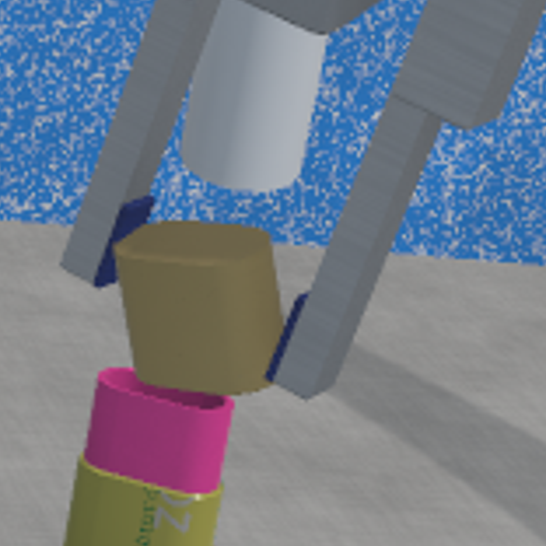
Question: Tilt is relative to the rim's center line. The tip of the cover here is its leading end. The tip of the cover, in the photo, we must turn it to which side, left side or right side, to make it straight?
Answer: left

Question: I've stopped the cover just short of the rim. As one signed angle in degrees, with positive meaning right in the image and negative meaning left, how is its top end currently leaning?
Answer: -17.8°

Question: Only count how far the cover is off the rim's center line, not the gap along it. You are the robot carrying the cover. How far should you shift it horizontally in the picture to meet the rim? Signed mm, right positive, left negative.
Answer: -10.1 mm

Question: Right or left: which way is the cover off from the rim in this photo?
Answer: It's off to the right.

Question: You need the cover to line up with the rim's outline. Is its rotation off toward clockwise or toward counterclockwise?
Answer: It's off toward clockwise.

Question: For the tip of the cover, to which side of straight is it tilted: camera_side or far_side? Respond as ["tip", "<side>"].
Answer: ["tip", "far_side"]

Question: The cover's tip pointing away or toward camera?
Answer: away
